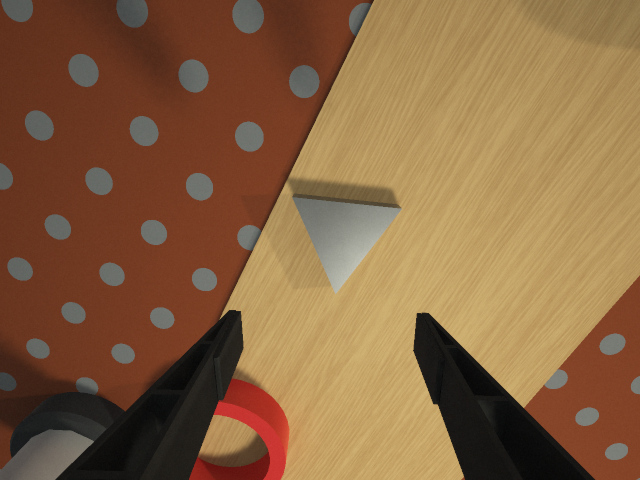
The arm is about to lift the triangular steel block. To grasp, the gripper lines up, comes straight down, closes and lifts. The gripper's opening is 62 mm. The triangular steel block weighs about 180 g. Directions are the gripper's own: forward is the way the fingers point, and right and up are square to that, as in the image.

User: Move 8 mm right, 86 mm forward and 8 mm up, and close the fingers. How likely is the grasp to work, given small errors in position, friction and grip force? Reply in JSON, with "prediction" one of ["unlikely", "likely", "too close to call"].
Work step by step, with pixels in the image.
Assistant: Open fingertips: (289, 238) and (396, 239)
Their height above the table: 18 mm
Way in: clear.
Between the pads: nothing. They close 5 mm short of it.
Answer: {"prediction": "unlikely"}

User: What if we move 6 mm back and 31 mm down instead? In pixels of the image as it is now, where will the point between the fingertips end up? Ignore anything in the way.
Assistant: (327, 413)

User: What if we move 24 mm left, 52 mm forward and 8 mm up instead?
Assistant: (280, 258)
